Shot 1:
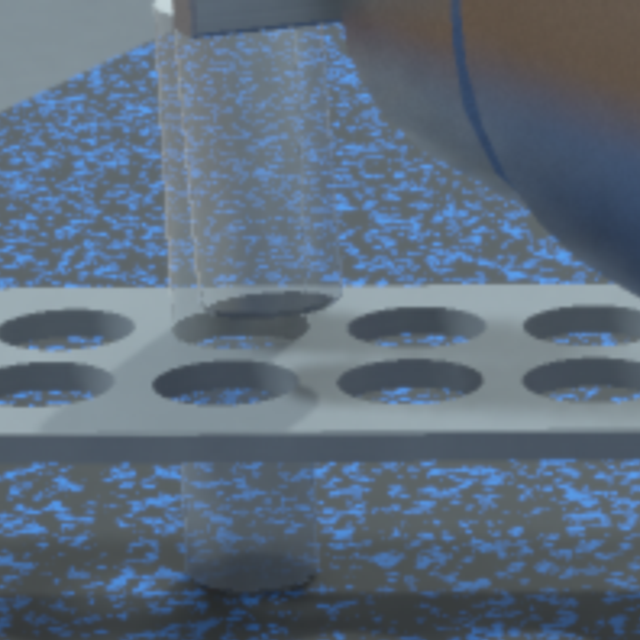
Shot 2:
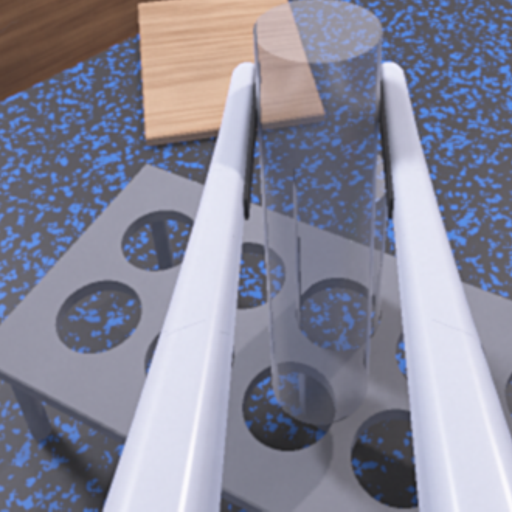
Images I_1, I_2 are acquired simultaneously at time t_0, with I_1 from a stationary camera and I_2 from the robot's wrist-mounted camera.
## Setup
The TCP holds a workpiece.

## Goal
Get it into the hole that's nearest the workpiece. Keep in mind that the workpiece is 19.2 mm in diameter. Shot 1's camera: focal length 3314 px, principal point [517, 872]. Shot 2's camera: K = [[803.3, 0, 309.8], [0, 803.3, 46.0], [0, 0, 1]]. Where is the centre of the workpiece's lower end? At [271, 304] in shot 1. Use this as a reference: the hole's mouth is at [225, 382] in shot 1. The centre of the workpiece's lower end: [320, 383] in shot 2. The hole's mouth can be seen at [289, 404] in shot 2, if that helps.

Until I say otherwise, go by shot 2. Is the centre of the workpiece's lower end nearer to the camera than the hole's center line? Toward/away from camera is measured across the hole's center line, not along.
yes
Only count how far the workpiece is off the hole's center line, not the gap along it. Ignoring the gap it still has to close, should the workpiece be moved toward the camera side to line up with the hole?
No
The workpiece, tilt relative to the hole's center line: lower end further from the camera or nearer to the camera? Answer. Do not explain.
nearer
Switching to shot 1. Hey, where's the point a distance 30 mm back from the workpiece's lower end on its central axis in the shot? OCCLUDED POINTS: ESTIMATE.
[252, 76]
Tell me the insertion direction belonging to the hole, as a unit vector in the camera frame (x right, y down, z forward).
[0.01, 0.90, 0.44]
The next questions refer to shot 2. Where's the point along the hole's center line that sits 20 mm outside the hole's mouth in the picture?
[286, 349]
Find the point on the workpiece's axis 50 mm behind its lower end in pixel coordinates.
[318, 194]
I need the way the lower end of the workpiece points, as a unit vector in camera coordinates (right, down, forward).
[0.01, 0.86, 0.51]
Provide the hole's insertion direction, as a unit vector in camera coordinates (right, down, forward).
[0.01, 0.80, 0.60]
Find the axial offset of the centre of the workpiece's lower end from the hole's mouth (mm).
10.2 mm
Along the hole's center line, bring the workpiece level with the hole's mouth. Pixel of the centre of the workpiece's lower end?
[320, 410]
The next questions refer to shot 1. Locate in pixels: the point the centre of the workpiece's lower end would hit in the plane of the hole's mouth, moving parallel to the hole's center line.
[274, 378]
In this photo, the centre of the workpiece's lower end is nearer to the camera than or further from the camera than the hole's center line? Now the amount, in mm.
further, 1.0 mm
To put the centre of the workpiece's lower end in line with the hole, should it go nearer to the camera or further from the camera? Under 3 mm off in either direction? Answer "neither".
neither
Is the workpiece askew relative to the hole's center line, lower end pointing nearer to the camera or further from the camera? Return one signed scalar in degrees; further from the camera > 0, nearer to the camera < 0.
-5
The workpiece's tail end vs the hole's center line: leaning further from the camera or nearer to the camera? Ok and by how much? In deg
further, 5°
